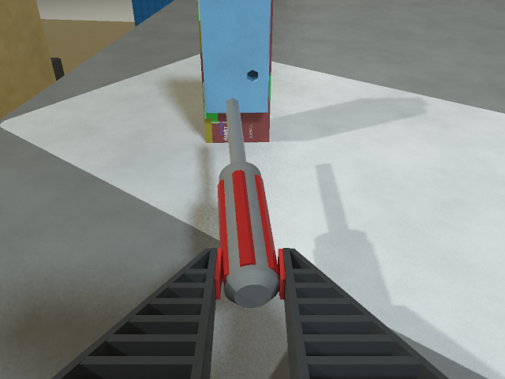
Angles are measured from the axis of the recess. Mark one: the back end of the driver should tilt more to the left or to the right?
left

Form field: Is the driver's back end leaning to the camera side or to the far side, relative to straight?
The back end leans 6° to the far side.

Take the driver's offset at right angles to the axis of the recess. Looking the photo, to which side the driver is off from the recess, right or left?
Left

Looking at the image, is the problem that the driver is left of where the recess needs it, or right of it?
It's left of it.
